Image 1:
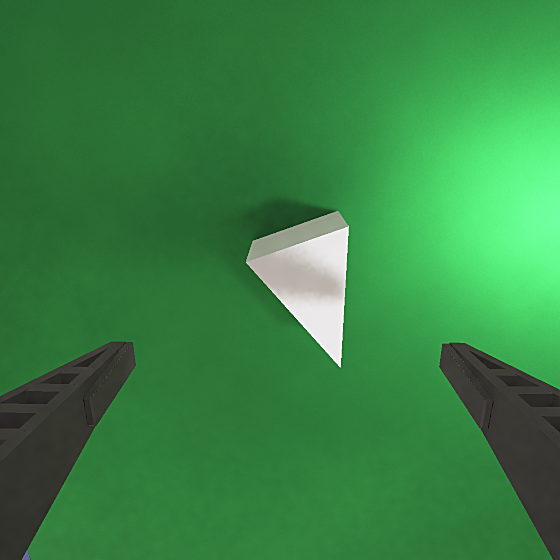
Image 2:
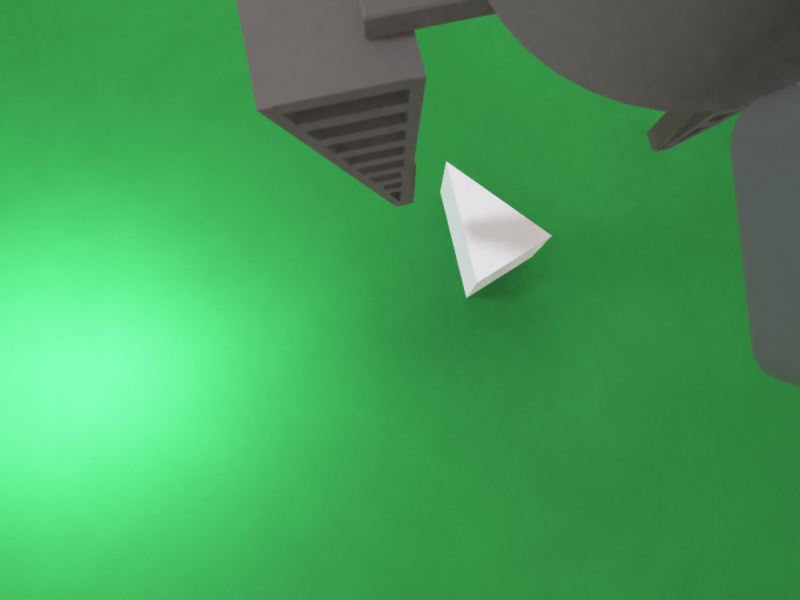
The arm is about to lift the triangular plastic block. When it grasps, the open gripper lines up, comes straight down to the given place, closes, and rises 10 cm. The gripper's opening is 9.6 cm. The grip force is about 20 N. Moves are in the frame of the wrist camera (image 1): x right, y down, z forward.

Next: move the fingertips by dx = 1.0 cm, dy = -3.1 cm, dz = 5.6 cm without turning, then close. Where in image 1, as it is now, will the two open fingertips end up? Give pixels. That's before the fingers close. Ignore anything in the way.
(200, 263) and (415, 263)

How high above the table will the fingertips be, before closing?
1.4 cm

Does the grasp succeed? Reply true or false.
true

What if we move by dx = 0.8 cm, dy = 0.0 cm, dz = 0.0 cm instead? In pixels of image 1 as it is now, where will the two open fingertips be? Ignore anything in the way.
(159, 353) and (465, 354)

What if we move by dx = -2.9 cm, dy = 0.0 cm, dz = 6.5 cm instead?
(121, 329) and (325, 330)

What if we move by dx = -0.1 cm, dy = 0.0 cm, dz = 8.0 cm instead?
(188, 325) and (378, 326)

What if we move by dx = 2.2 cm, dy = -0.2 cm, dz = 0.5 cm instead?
(206, 345) and (500, 346)
